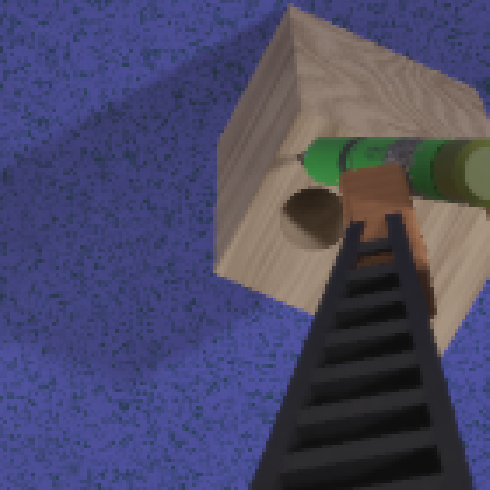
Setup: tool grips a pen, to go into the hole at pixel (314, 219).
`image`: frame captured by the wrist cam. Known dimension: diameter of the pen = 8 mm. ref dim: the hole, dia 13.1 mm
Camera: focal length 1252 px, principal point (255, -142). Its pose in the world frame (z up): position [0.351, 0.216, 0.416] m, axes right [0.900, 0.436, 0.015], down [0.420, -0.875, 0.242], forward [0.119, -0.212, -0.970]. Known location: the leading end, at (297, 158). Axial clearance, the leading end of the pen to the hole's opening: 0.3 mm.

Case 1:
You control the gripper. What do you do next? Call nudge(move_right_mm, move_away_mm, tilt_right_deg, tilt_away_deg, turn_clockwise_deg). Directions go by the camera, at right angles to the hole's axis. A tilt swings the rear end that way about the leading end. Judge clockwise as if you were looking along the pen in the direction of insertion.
nudge(1.9, 13.0, -15, 25, 0)
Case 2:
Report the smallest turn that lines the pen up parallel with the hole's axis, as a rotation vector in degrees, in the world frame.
[29, 0, 0]
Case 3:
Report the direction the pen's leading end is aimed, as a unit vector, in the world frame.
[0.00, -0.48, -0.88]
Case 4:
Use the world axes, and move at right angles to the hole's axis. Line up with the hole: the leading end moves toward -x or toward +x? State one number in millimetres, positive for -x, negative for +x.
-8.6
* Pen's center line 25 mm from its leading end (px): (336, 161)
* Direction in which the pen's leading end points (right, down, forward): [-0.23, 0.21, 0.95]
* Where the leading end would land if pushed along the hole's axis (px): (297, 157)
